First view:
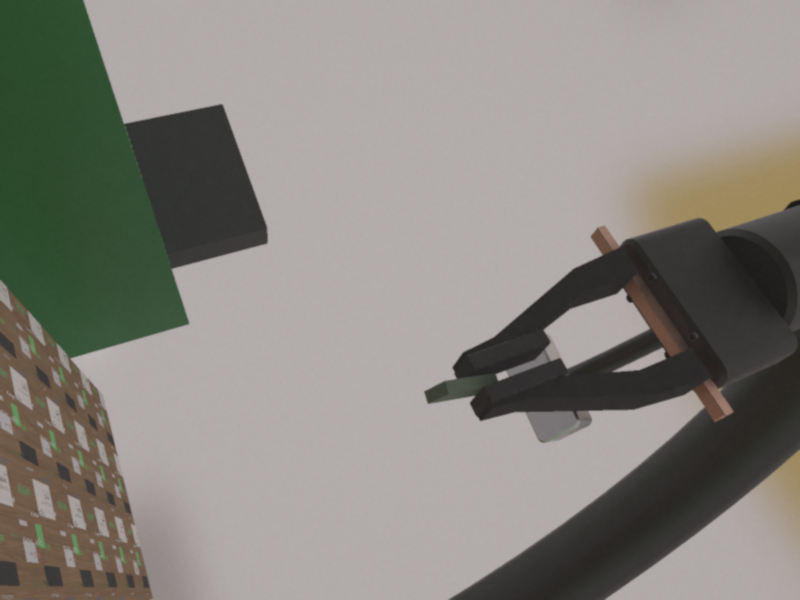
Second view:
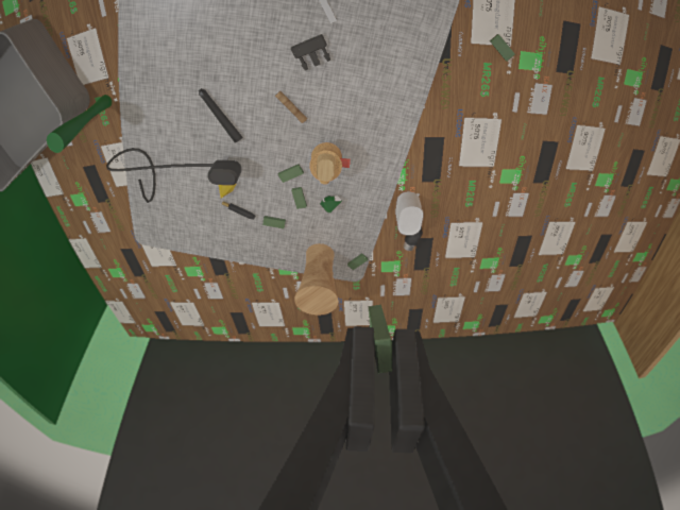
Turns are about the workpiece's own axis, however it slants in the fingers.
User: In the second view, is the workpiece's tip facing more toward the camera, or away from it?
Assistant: away
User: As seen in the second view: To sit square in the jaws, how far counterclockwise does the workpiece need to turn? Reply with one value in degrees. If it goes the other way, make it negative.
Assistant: -10
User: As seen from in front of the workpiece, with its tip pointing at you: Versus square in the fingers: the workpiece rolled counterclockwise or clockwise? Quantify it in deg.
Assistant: clockwise, 10°
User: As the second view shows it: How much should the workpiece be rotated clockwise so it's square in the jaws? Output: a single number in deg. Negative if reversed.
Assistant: 10
